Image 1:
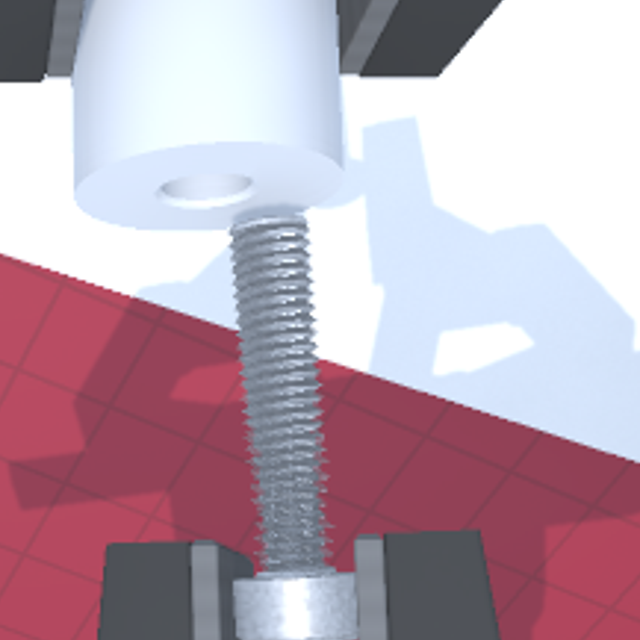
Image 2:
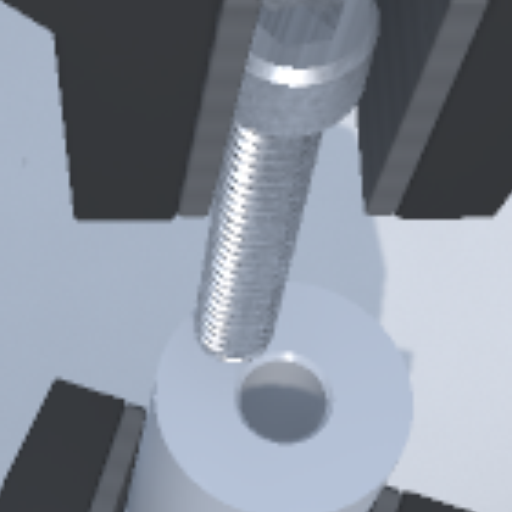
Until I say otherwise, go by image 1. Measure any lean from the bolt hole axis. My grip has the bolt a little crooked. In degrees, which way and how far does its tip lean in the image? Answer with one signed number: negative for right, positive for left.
2°
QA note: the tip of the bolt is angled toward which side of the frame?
Left
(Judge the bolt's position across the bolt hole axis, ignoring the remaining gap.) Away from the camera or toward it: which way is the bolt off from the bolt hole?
away
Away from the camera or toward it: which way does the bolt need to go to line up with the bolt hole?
toward
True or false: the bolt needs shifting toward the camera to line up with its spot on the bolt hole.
True
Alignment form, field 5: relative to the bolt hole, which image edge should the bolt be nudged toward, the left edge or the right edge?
Left edge
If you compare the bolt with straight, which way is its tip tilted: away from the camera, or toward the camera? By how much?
Toward the camera, 5 degrees
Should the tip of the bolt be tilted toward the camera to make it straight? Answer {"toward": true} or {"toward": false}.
{"toward": false}
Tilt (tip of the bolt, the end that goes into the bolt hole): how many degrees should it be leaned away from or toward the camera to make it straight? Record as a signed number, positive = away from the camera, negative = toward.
5°
